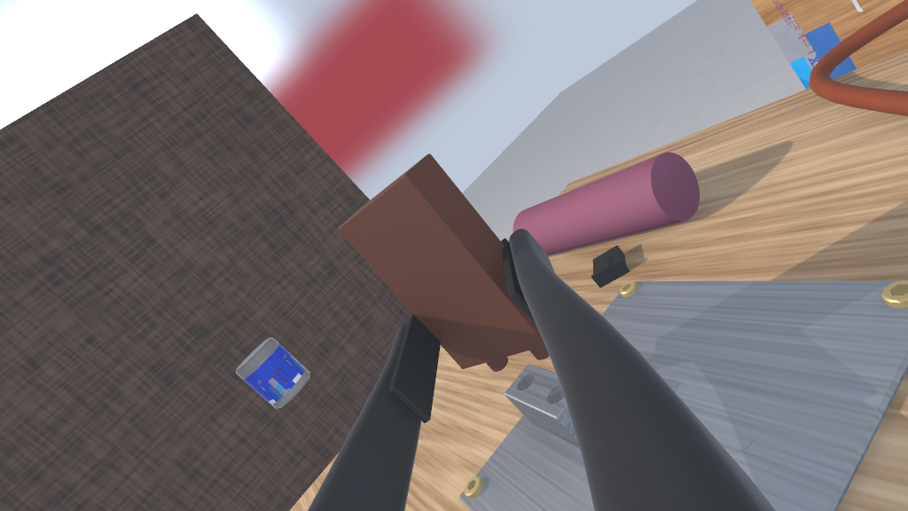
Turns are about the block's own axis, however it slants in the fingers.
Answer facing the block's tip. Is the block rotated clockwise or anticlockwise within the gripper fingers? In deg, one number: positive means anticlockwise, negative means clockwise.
29.9
